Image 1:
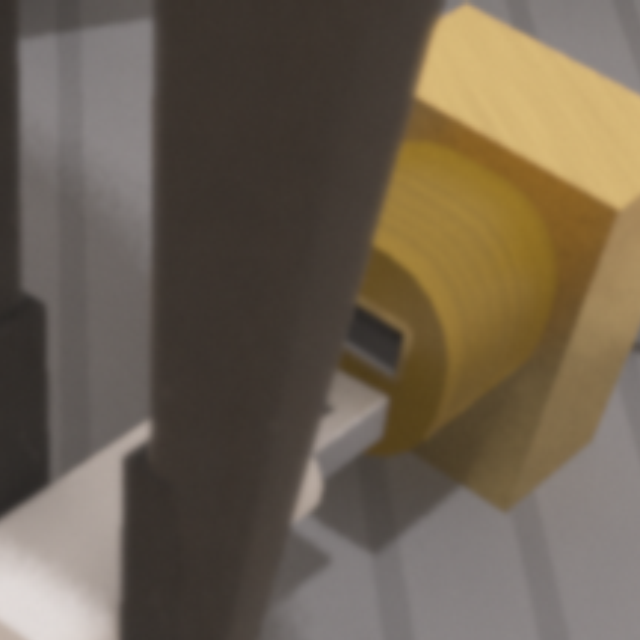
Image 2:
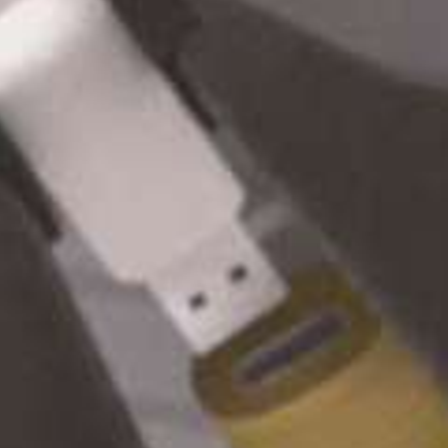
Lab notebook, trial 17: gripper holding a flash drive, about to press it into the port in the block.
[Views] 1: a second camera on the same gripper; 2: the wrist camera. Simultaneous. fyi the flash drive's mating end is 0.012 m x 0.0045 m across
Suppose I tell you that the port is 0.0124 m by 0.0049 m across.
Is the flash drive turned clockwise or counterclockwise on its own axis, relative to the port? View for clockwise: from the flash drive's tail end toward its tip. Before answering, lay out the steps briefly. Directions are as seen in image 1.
Across its tip, its midline runs from [285, 362] to [386, 417]
Matched to the port, that would run from [286, 357] to [385, 422]
So it's rolled about 5° counterclockwise
=> counterclockwise
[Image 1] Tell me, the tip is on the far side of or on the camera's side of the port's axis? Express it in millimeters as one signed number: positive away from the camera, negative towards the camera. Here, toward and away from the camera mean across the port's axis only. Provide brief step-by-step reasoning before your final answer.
Image 1: tip at [335, 389], port at [348, 322]
Image 2: tip at [239, 316], port at [288, 348]
Let g be the gap along the axis, d the offset away from image 1's camera, and s the offset downward in image 1
s ≈ 4.3 mm
In image 1 it looks 4.1 mm out along the axis: 0.71 g + 0.7 d - 0.01 s = 4.1
In image 2 it looks -2.2 mm across the axis (right is positive): 0.64 d - 0.77 s = -2.2
Solving: g = 4.1 mm, d = 1.7 mm
=> 1.7
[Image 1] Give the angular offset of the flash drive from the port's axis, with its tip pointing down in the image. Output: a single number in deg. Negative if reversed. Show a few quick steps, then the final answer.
Tip at [335, 389]
30 mm back along its center line: [117, 545]
If it were straight, that would be at [117, 545]
The difference has a component of 0.0 px up in the image
At about 11.86 px/mm, that's 0.0 / 11.86 = 0.0 mm
Its tail end leans asin(0.0 / 30) = 0° that way
=> 0
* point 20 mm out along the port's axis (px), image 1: [208, 419]
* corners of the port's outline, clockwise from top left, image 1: [302, 268], [406, 333], [394, 377], [293, 312]
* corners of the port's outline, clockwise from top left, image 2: [234, 366], [331, 307], [344, 330], [244, 390]
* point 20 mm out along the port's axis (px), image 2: [189, 213]
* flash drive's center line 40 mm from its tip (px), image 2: [36, 40]
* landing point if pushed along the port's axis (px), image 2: [259, 342]
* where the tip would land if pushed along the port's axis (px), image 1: [361, 370]
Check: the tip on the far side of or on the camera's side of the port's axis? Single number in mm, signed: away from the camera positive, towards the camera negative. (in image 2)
4.1
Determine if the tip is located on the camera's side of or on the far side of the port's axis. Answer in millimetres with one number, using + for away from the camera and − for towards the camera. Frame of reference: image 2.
4.1
